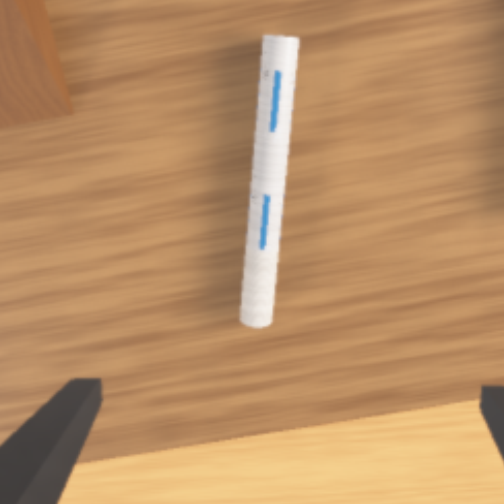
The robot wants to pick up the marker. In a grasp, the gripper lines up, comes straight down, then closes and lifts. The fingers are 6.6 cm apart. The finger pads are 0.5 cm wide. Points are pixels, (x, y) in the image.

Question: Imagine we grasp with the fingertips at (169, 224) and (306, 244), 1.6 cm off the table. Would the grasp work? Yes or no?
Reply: No
